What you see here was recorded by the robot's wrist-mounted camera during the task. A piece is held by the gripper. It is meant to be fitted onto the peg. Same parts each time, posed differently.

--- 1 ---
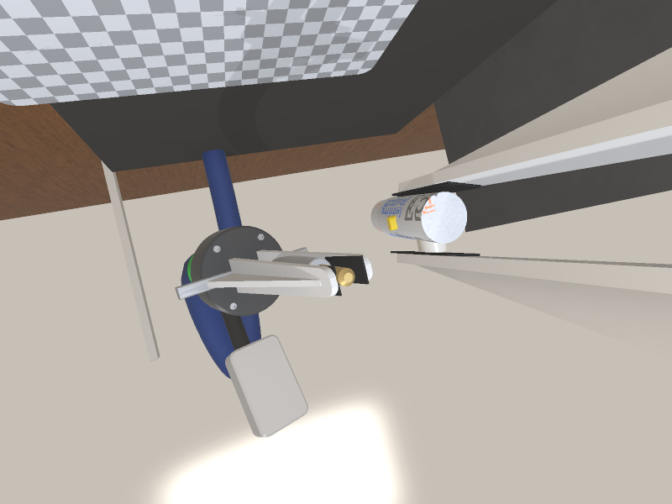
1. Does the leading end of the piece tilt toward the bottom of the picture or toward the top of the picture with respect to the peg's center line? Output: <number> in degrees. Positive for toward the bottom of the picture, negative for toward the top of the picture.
-5

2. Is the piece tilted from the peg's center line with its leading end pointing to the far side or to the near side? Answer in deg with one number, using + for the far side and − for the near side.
+9

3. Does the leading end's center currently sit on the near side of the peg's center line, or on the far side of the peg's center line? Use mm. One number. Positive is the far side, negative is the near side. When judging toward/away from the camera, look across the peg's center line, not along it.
+17.2

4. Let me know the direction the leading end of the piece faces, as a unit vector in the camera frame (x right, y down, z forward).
[-0.26, -0.10, 0.96]

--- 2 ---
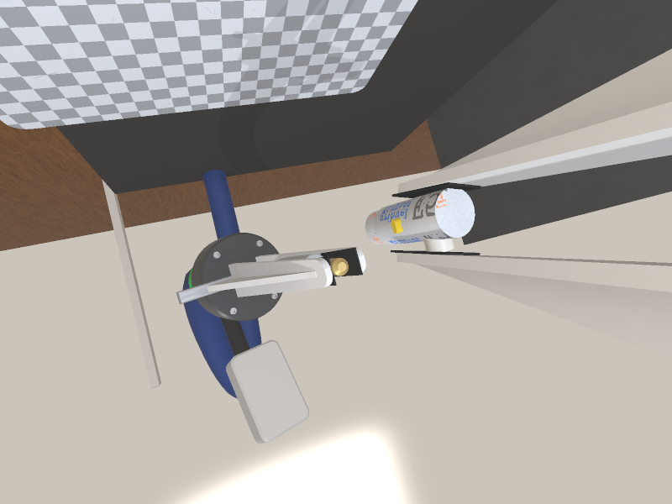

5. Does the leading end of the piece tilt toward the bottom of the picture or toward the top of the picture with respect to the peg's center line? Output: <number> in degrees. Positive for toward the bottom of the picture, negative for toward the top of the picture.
0

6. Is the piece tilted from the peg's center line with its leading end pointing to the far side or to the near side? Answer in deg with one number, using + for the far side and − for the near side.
0

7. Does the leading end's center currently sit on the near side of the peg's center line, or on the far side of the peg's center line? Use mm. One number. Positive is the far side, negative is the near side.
+15.8

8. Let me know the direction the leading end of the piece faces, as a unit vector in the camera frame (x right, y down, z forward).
[-0.41, 0.04, 0.91]

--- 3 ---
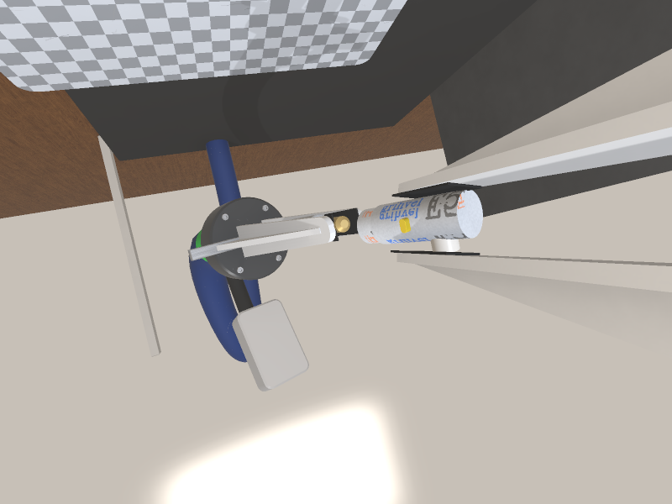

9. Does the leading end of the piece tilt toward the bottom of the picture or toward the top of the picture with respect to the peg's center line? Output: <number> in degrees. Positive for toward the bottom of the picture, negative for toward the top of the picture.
+2

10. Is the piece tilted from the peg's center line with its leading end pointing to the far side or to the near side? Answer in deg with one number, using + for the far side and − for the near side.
-16

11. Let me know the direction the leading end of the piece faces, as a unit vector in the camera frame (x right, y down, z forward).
[-0.64, 0.04, 0.76]

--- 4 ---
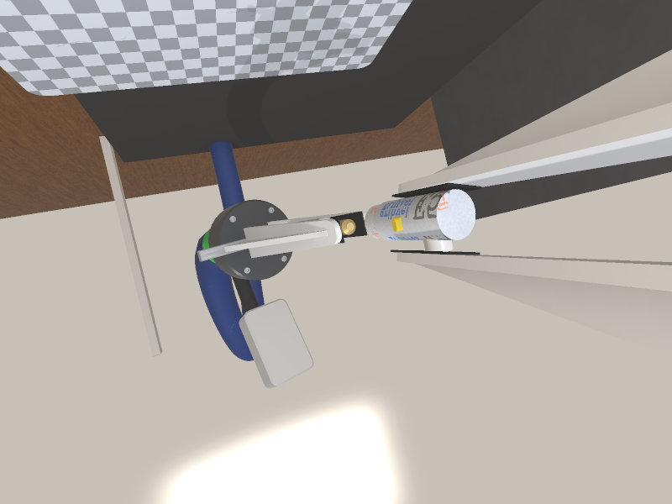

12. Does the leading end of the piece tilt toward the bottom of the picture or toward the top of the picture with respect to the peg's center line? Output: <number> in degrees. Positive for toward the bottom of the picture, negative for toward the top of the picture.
0

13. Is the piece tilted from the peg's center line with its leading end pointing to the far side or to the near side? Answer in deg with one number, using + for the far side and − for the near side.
-1

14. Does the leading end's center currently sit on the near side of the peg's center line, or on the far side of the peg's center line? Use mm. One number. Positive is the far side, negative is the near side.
-0.8

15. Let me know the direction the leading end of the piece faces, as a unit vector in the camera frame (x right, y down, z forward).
[-0.42, -0.03, 0.91]

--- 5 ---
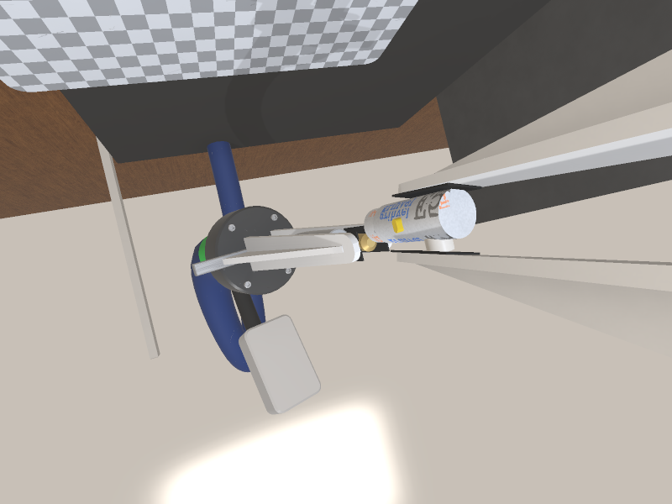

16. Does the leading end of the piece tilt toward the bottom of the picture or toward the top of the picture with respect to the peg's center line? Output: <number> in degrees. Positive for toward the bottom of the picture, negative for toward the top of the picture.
+2

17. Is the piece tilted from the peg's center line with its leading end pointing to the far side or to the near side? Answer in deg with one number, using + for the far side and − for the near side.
-2

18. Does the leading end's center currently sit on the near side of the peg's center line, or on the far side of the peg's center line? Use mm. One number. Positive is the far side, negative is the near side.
+3.6

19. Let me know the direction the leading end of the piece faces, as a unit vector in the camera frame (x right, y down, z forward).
[-0.44, 0.02, 0.90]

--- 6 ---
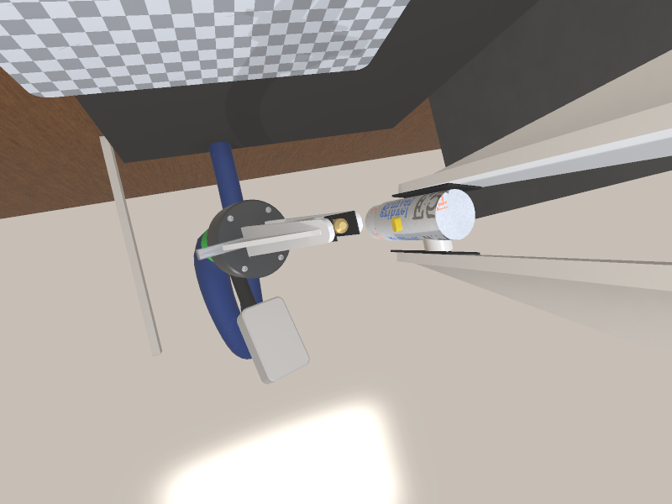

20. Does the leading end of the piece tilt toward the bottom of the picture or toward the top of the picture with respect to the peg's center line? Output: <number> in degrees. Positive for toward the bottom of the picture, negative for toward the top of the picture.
0

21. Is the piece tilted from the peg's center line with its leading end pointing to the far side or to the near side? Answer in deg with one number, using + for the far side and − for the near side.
0

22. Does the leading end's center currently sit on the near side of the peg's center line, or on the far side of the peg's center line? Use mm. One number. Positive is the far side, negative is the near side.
0.0

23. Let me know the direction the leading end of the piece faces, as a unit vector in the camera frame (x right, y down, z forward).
[-0.41, -0.02, 0.91]

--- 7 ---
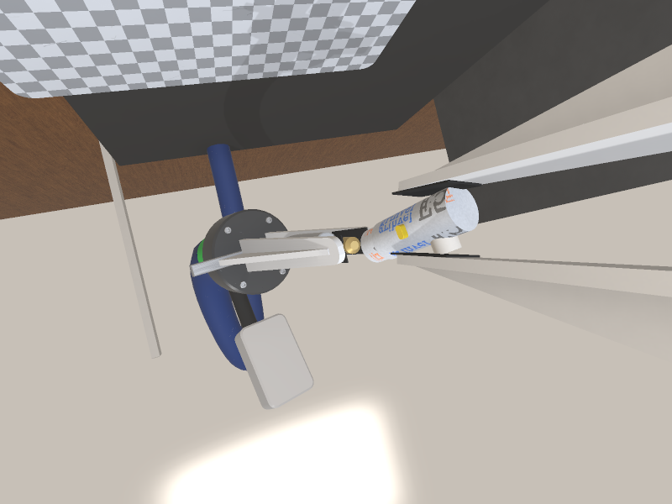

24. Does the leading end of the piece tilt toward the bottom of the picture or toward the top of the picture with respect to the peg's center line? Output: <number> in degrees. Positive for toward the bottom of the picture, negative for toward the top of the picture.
+16

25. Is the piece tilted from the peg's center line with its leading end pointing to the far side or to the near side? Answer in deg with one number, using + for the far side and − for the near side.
-9

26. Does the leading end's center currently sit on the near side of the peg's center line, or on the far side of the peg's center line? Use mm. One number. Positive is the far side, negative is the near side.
+2.2

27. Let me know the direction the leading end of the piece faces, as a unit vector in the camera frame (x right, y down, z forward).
[-0.53, 0.26, 0.81]

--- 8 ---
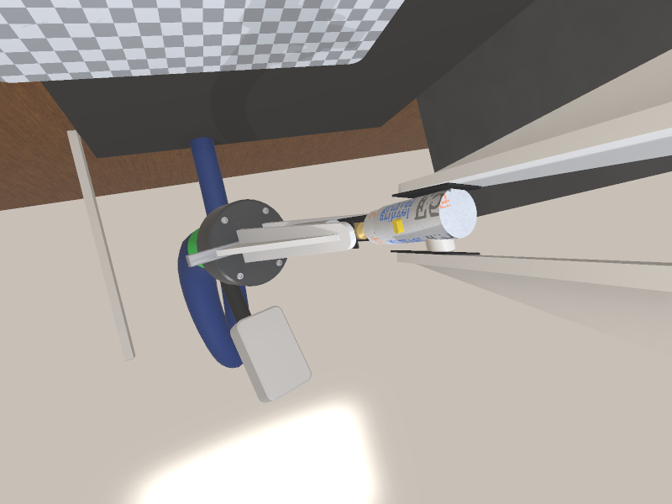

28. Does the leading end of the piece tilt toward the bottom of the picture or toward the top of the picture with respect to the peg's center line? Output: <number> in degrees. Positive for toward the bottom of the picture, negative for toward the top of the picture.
+4

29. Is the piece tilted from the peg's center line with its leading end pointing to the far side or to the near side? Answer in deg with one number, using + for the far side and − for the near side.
+1

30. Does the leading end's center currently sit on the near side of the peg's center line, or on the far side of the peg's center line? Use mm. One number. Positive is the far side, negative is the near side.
-1.0

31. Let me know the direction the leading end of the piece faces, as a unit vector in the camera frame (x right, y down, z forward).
[-0.45, 0.04, 0.89]
